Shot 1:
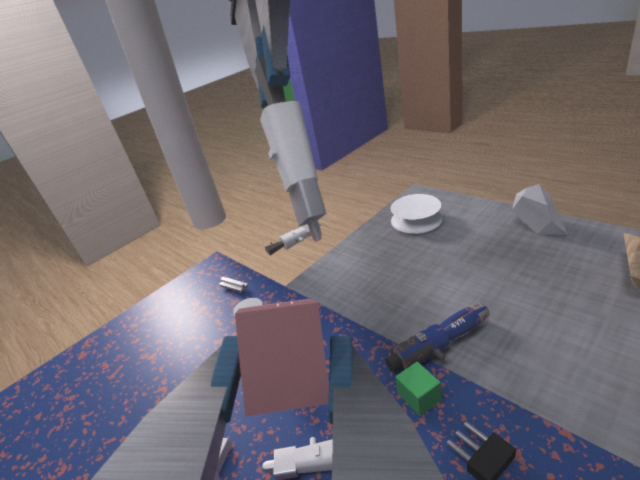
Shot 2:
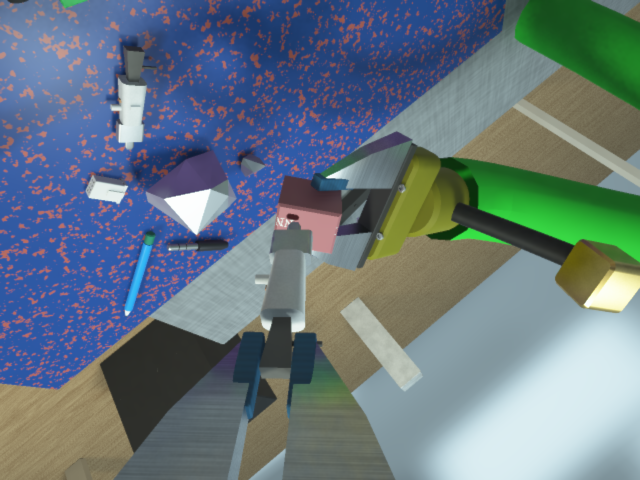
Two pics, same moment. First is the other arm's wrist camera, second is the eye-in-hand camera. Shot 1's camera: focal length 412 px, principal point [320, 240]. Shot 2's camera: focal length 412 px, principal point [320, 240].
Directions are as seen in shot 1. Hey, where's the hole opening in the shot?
[296, 300]
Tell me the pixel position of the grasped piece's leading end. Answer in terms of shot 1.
[318, 240]
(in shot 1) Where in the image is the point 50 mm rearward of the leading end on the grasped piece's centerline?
[279, 110]
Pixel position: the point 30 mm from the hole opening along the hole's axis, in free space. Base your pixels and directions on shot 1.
[286, 217]
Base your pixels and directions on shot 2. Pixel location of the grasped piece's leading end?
[294, 223]
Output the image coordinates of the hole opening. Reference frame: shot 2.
[292, 217]
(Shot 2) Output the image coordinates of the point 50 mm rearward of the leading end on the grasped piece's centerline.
[282, 322]
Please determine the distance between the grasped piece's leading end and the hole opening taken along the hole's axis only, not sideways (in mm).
20.1 mm
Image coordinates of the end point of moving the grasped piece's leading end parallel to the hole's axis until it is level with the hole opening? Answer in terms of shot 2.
[298, 199]
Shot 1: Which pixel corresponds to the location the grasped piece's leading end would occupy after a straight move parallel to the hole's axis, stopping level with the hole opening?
[325, 296]
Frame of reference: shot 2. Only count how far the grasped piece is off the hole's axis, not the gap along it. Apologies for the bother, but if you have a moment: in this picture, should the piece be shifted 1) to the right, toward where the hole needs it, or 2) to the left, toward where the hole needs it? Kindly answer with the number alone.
2
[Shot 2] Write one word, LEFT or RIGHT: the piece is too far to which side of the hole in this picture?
RIGHT
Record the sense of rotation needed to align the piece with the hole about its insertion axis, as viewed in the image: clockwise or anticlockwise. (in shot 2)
clockwise
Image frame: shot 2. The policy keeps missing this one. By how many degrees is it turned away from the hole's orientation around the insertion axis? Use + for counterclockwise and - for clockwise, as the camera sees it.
12°
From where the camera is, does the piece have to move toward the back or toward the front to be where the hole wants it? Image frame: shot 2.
back
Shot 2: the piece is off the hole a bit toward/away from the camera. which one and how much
toward, 10.1 mm
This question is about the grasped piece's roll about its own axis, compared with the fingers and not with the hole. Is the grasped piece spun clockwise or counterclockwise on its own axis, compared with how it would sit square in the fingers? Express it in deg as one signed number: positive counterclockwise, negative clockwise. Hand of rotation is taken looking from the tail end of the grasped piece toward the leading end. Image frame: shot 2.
0
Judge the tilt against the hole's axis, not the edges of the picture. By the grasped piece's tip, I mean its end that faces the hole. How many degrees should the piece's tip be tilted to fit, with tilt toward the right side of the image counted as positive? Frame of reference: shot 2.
2°
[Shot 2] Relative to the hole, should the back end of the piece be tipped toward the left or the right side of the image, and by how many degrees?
Toward the left side, 2 degrees
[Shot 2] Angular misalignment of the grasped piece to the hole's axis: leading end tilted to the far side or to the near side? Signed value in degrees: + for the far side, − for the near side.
-9
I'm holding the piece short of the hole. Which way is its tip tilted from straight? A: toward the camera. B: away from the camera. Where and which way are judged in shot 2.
A
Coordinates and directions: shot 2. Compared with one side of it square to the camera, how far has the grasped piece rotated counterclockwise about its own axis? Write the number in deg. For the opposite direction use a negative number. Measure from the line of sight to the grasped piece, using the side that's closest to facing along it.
9
